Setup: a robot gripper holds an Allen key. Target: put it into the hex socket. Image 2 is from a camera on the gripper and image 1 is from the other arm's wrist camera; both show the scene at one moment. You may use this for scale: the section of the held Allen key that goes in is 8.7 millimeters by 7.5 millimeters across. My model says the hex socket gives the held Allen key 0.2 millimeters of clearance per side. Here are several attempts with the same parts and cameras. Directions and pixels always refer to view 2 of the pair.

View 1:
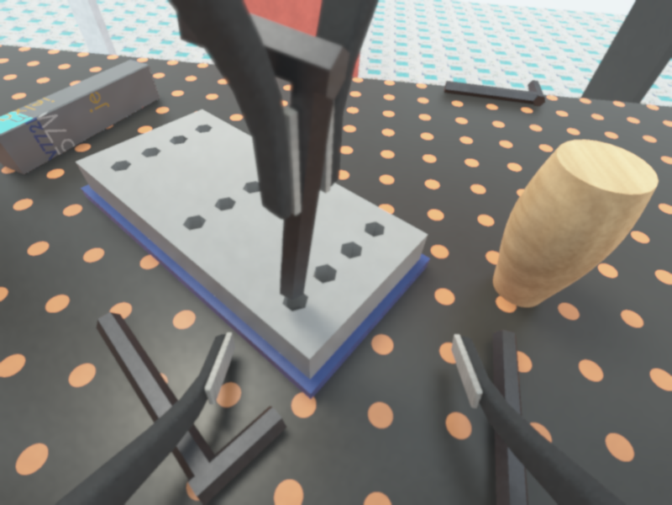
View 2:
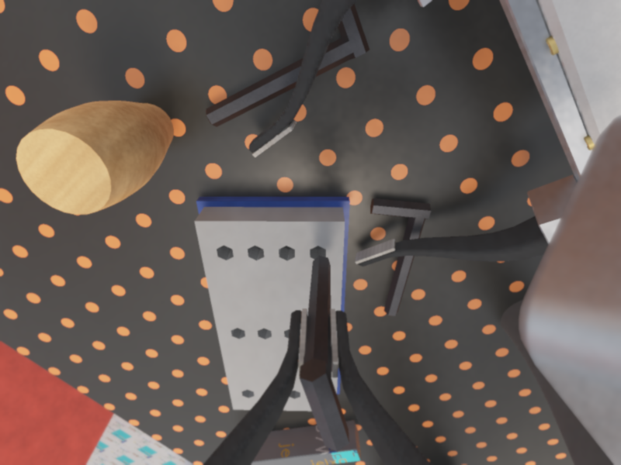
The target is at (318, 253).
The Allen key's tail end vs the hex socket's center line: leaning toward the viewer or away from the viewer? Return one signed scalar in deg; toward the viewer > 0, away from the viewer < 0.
+7
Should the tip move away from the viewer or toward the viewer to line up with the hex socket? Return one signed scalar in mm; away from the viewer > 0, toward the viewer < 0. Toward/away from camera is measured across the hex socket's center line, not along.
0
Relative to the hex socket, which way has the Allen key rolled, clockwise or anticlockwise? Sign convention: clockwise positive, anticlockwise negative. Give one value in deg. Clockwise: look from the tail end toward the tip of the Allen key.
-15

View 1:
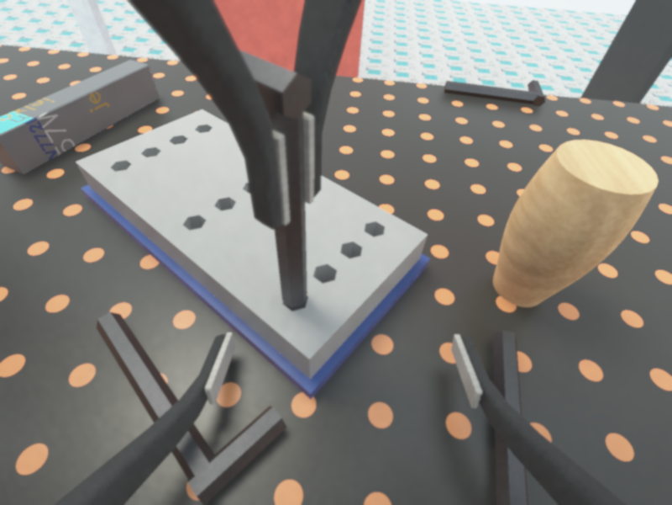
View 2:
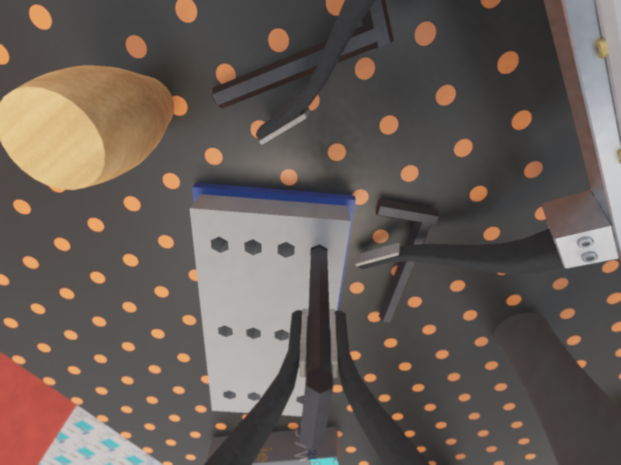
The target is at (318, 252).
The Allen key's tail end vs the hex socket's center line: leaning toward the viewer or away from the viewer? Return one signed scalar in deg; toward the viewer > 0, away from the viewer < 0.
0
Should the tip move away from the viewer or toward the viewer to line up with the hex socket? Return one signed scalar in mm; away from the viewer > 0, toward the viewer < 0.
0
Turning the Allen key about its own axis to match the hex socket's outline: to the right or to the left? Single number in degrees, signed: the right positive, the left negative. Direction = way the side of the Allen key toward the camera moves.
0

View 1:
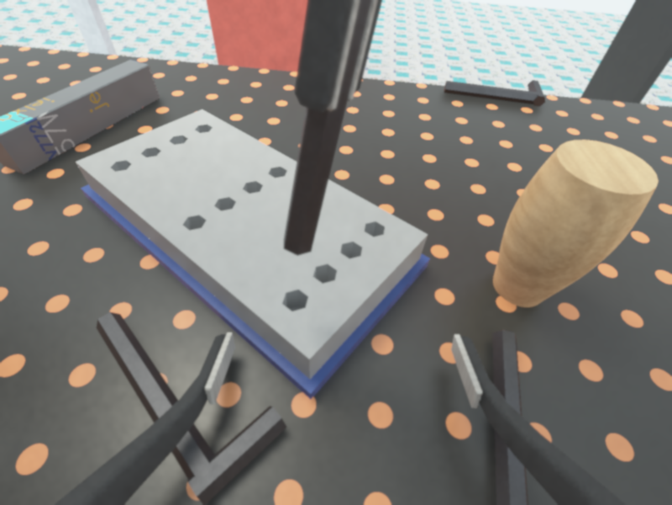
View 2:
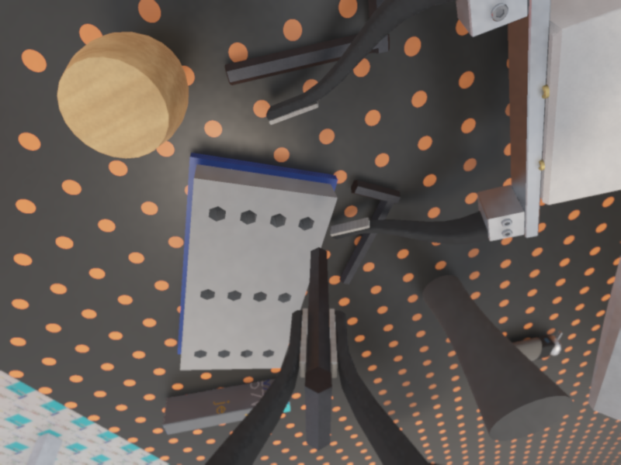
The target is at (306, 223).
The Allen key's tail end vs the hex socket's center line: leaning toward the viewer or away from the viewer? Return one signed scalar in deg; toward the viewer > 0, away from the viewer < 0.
+9
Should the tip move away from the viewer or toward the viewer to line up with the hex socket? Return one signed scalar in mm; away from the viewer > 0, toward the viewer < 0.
+2
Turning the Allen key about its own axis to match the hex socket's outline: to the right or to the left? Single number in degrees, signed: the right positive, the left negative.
+15

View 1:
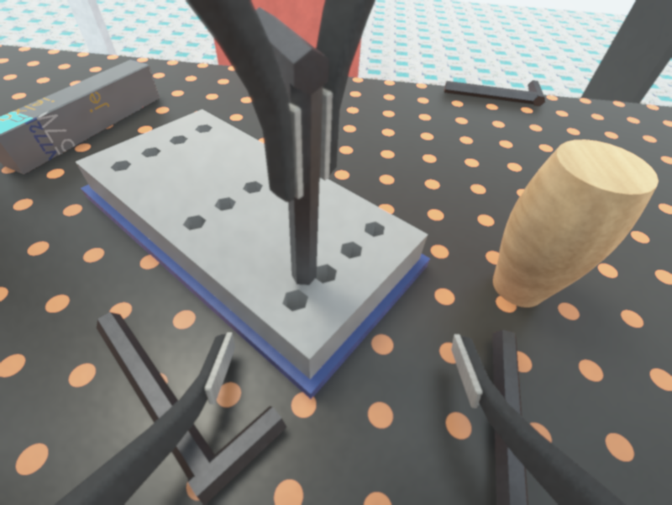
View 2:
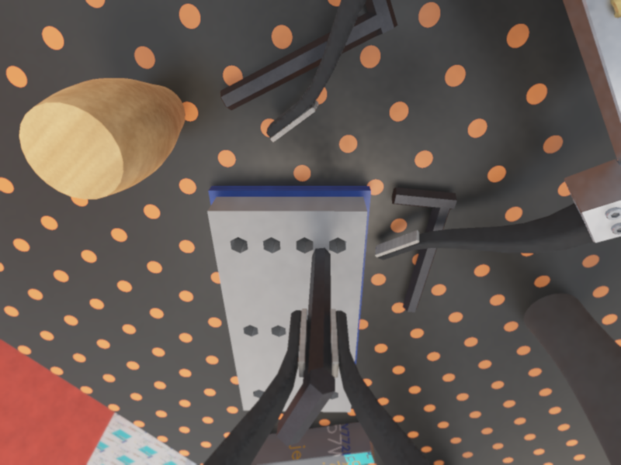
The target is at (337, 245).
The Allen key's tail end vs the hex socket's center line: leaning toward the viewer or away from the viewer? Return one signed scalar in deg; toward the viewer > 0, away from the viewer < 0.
0
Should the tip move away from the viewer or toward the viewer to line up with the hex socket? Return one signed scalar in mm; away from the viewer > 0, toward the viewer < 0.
-3
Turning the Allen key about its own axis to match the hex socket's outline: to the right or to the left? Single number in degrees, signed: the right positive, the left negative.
-22

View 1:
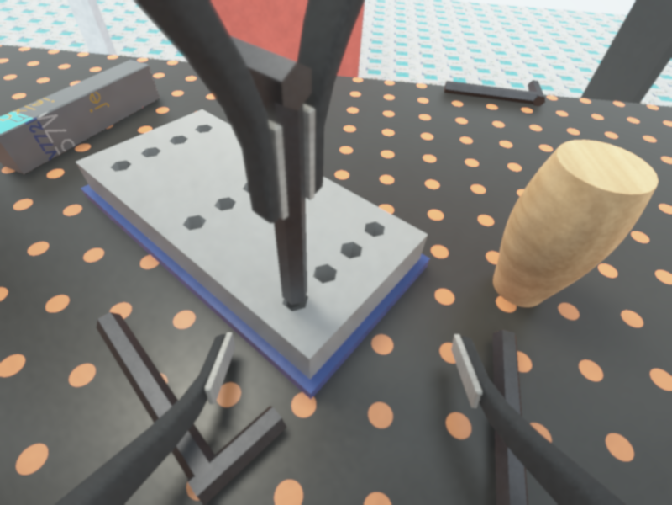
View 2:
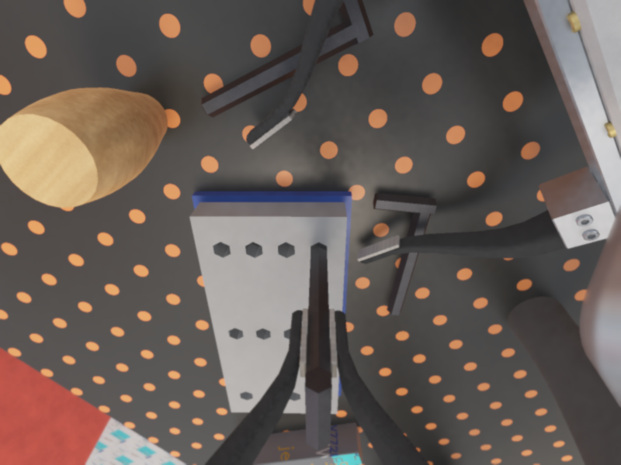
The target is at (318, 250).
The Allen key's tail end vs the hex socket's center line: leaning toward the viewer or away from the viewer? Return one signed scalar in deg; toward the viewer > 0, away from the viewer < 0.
0
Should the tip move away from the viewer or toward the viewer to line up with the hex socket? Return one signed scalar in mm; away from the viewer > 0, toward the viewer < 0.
0
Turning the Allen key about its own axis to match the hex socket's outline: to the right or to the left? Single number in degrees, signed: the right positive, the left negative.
0

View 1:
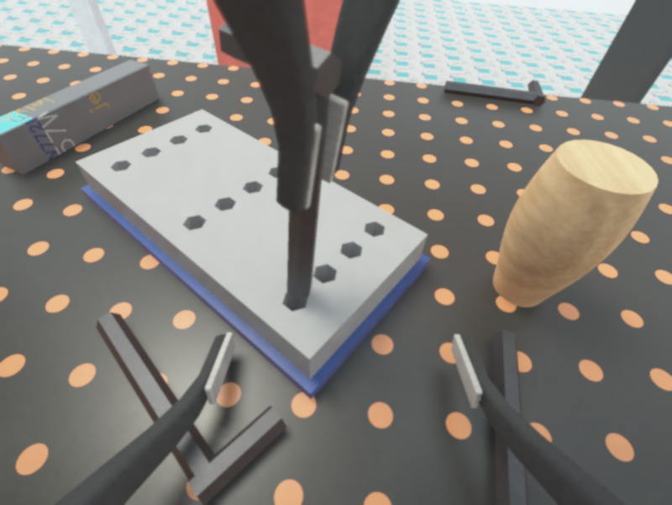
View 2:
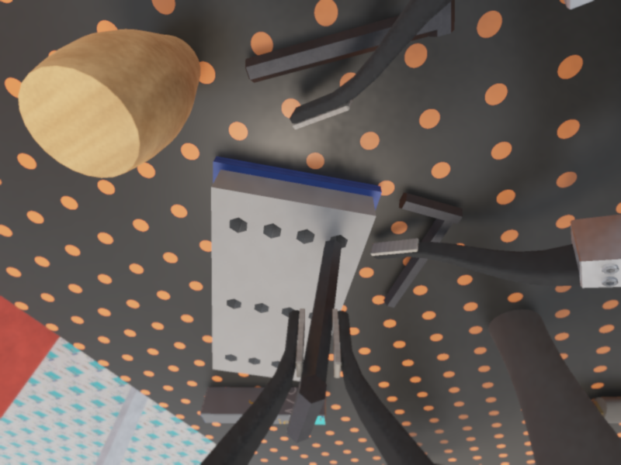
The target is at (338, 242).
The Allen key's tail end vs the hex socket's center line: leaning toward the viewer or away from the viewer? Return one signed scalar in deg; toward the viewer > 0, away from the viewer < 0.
+1
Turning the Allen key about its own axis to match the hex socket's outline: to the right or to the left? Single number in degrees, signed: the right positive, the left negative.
0
